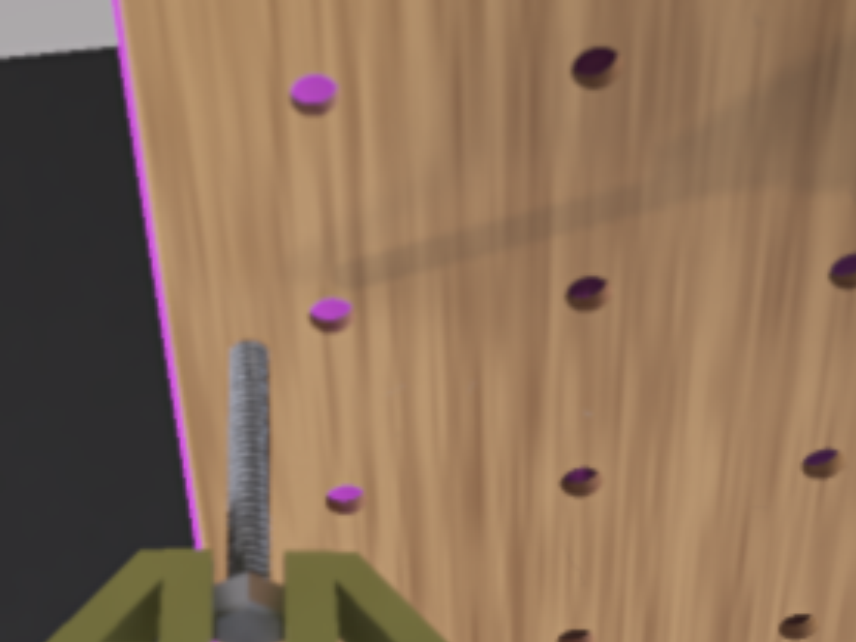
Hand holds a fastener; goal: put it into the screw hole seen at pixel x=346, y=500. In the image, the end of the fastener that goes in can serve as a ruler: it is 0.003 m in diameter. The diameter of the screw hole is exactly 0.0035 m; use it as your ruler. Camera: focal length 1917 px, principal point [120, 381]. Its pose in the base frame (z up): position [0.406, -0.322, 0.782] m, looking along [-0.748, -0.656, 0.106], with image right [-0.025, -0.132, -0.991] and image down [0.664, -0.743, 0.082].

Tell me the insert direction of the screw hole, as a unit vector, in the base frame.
[-1.00, 0.00, 0.00]
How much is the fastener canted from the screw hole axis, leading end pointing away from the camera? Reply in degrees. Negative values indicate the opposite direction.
-1
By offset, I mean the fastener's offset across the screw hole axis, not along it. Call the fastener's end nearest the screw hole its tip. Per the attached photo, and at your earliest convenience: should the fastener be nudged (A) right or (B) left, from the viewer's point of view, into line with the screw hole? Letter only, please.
A
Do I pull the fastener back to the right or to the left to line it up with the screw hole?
right
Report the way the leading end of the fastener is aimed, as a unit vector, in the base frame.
[-1.00, 0.01, -0.03]
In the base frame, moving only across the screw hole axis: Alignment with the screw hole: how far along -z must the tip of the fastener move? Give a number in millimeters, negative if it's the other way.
+6
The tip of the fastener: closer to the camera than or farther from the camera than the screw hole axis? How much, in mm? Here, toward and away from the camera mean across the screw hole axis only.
closer, 22 mm
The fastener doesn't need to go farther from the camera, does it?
Yes, it does.
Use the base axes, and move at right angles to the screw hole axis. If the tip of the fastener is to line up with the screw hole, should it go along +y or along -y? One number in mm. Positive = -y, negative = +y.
+22
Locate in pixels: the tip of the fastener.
[249, 352]
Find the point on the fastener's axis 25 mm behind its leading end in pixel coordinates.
[248, 608]
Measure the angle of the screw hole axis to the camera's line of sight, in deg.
45°
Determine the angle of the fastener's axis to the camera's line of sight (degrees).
42°
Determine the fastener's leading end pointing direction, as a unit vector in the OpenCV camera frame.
[0.05, -0.67, 0.74]
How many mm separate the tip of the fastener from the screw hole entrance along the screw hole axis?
6 mm
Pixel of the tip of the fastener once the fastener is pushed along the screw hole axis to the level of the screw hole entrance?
[247, 303]
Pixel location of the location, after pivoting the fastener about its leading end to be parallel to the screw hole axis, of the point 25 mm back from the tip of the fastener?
[259, 604]
